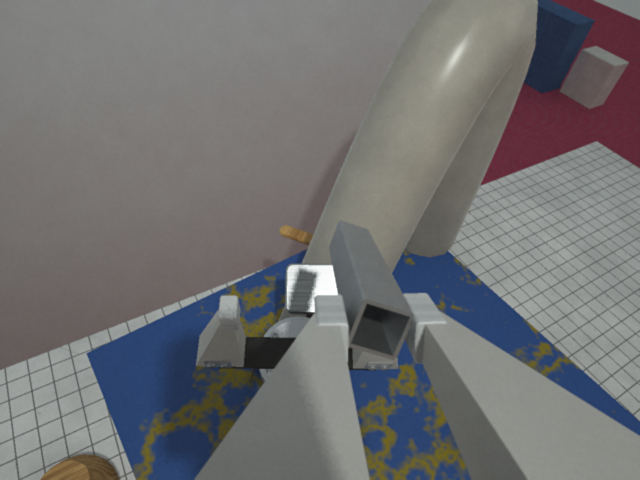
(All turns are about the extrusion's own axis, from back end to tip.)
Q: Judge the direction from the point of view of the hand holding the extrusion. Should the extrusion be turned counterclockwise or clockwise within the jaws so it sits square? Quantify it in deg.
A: counterclockwise, 19°
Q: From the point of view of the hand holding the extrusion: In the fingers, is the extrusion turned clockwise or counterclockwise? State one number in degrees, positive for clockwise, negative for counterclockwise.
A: 19
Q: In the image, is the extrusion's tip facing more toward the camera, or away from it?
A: away
